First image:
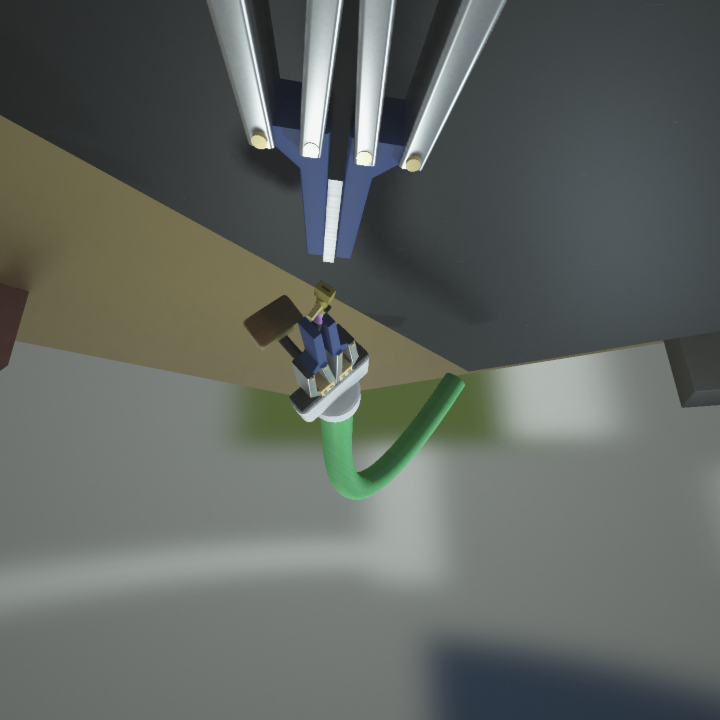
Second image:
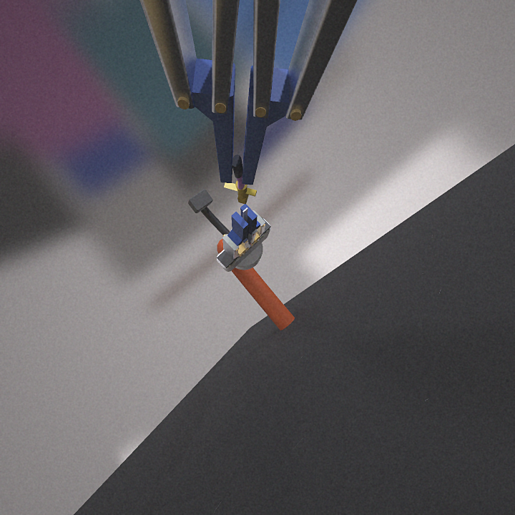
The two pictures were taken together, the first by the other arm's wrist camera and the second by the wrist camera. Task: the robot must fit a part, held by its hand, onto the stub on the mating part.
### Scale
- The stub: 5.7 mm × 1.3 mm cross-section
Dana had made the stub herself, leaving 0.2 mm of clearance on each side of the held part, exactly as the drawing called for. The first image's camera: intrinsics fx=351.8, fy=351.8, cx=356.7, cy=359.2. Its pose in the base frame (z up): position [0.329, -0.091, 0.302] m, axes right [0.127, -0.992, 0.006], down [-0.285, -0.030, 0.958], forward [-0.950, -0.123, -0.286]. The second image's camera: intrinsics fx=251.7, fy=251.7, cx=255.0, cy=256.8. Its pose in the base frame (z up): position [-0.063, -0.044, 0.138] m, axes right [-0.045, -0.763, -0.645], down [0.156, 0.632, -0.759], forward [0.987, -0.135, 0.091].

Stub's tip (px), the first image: [328, 261]
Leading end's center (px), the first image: [325, 288]
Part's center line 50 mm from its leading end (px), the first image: [317, 321]
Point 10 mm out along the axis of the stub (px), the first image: [327, 270]
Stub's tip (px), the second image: [245, 209]
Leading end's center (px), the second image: [244, 197]
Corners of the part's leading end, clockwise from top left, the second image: [242, 190], [249, 192], [245, 204], [238, 202]
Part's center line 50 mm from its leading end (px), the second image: [238, 170]
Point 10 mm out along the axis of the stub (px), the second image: [245, 206]
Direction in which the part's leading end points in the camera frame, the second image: [0.03, 0.11, 0.99]
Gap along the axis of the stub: 27 mm
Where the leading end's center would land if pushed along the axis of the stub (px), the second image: [244, 208]
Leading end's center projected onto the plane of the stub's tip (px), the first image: [328, 263]

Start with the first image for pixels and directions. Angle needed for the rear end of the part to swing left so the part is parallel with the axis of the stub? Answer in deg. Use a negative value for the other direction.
-5

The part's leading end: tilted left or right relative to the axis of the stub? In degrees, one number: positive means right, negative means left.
5

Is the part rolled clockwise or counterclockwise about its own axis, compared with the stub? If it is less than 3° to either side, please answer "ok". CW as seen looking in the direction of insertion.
Counterclockwise

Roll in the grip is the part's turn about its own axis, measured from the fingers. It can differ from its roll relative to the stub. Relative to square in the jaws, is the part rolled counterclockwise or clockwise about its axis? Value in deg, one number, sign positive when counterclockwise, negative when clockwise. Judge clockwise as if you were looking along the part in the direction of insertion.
-14

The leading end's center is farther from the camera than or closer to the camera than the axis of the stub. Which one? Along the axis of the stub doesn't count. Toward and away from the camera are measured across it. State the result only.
Closer

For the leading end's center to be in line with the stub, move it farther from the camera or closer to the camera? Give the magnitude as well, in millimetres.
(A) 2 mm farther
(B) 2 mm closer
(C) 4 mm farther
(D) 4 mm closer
A

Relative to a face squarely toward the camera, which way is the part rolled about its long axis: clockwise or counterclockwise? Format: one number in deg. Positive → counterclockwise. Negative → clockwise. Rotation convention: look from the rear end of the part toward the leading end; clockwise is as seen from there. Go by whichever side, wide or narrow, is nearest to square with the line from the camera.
21

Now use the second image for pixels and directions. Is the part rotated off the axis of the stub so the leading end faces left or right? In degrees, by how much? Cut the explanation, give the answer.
Right, 4°
